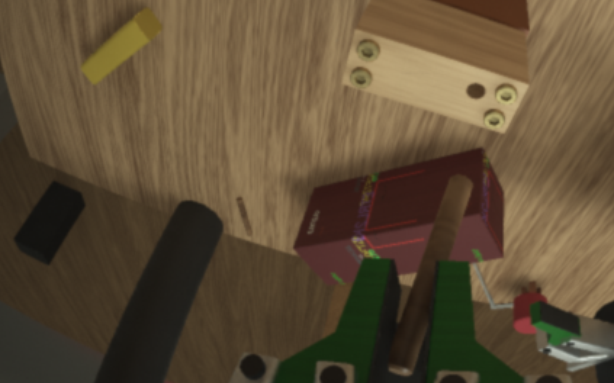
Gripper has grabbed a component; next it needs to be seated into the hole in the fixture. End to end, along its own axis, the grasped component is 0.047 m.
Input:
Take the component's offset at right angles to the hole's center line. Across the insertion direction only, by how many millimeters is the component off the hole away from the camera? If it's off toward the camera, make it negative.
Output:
-3.5 mm
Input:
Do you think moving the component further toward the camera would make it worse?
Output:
Yes
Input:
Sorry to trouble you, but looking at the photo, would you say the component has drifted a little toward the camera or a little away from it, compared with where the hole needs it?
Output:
toward
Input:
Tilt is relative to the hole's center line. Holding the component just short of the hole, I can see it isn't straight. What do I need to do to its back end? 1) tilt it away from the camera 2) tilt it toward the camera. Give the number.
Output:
2
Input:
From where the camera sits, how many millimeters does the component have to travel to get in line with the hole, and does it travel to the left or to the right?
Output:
1.7 mm, to the right
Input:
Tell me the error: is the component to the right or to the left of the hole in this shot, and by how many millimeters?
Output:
To the left, 1.7 millimeters
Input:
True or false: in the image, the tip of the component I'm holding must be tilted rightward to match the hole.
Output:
False
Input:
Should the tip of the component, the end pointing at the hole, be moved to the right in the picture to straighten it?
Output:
No
